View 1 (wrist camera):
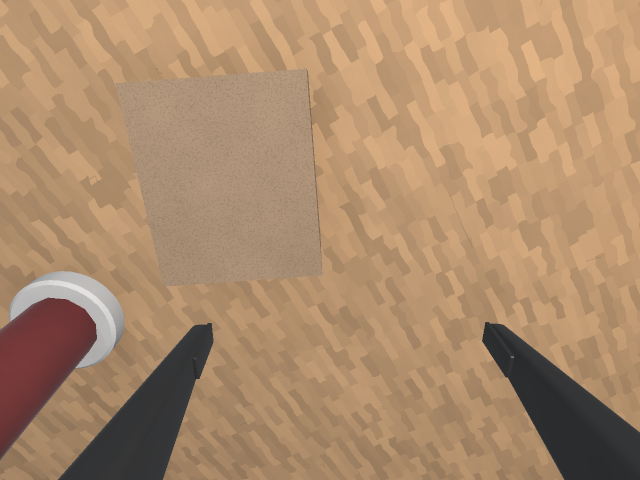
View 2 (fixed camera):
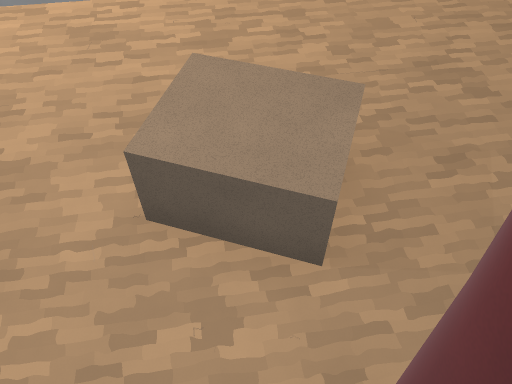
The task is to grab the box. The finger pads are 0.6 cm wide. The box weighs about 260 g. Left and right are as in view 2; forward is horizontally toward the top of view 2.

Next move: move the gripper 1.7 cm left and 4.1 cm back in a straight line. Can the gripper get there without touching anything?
Yes
